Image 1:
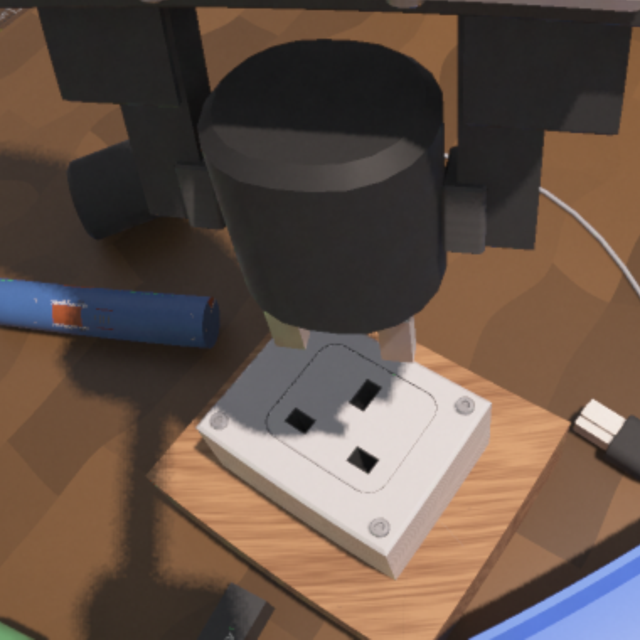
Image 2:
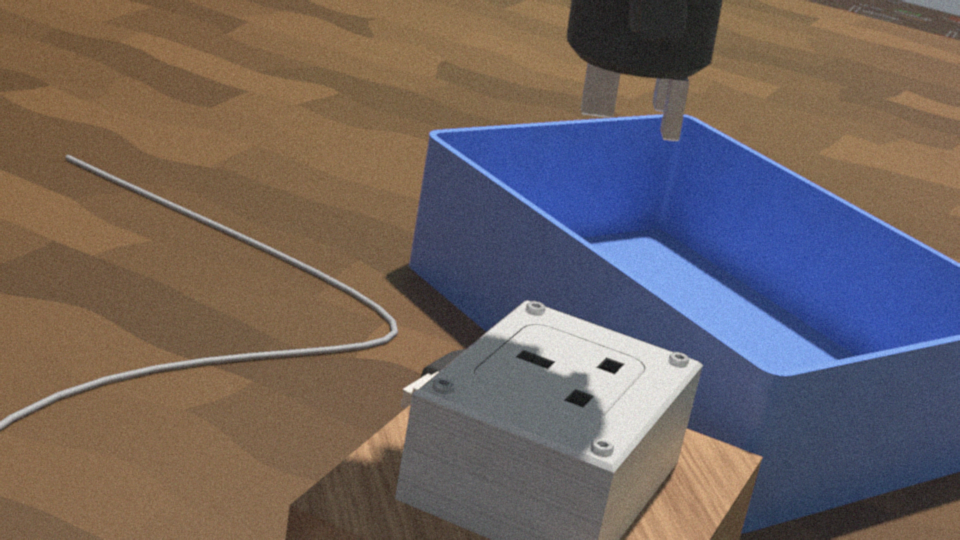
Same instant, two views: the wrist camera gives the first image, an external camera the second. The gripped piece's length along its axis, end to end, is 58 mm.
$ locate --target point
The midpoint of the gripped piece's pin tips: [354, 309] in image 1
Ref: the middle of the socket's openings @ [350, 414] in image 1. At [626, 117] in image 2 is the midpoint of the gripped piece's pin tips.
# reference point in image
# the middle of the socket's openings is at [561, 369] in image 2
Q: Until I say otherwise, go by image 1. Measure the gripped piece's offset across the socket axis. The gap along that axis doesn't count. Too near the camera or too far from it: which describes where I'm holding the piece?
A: Too near the camera.
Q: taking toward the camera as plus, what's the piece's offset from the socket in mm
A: +8.2 mm
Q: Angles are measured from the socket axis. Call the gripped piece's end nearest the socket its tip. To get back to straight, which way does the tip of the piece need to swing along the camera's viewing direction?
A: Away from the camera
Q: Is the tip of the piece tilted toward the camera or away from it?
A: toward
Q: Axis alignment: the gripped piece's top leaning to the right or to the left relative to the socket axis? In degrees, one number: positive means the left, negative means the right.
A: -1
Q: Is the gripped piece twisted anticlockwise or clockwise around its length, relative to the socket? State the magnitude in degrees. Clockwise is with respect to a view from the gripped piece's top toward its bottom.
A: Anticlockwise, 25°
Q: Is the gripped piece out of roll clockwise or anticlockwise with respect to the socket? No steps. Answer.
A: Anticlockwise
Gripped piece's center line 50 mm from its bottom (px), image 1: [323, 133]
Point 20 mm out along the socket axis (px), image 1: [340, 384]
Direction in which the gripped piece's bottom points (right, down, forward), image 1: [0.04, 0.71, 0.70]
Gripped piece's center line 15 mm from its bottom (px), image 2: [636, 59]
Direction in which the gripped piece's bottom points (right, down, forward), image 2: [-0.12, 0.90, 0.41]
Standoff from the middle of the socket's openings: 66.5 mm
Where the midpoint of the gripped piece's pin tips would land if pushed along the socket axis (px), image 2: [576, 352]
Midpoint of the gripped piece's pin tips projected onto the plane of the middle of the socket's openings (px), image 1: [383, 433]
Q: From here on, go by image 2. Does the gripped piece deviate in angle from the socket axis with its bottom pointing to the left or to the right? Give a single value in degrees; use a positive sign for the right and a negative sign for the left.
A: 3
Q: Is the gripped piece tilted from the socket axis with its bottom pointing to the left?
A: No
